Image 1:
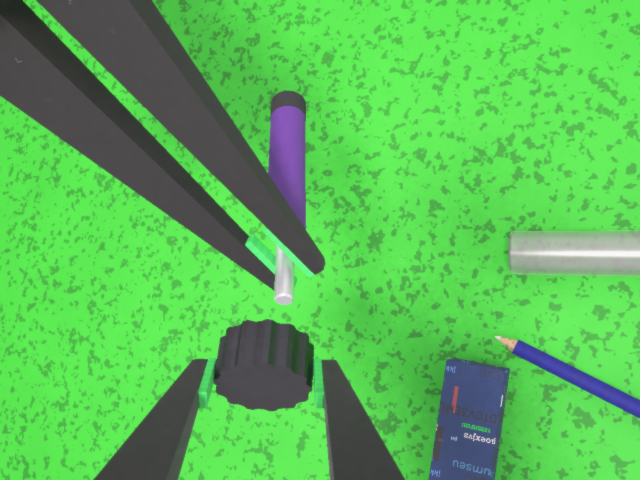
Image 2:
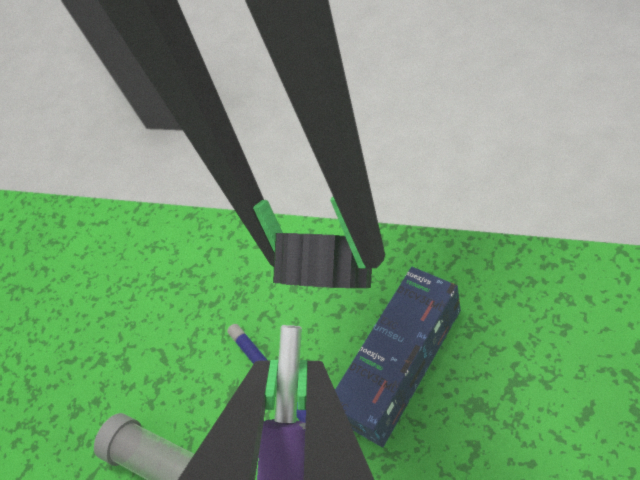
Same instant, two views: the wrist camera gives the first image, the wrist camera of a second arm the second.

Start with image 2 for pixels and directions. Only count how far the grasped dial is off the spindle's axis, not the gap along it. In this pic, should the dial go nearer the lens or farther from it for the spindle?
Nearer
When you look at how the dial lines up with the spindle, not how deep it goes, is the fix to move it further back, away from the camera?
No
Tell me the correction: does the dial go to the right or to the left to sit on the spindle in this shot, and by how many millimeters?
To the left, 8 millimeters
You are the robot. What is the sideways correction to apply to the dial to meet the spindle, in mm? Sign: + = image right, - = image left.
-8 mm
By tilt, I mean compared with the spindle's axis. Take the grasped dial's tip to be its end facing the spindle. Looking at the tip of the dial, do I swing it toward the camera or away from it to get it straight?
Toward
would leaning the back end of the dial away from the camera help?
yes
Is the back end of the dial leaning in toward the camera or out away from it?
toward
